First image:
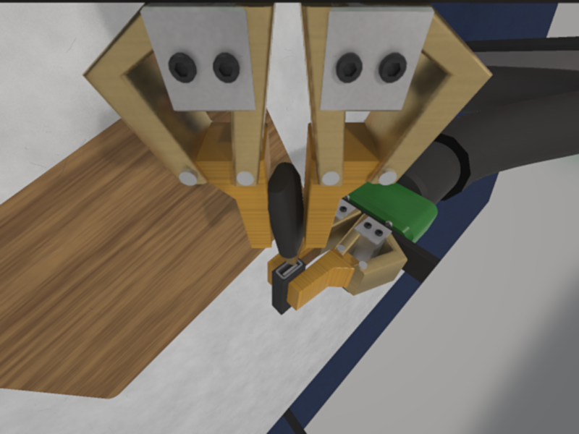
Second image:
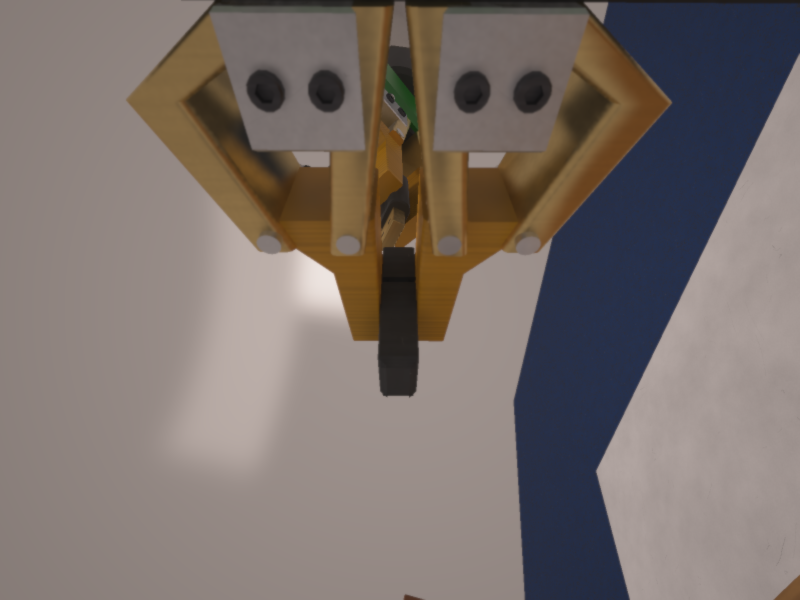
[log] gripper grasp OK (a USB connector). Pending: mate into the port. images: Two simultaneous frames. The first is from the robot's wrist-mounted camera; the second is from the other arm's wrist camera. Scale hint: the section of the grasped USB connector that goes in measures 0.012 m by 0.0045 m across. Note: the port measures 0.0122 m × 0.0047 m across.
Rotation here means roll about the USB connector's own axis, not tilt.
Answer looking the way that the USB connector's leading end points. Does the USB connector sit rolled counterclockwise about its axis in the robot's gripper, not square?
no
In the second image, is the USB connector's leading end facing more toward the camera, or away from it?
toward
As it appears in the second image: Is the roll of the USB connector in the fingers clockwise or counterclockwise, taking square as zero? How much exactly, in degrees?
21° counterclockwise
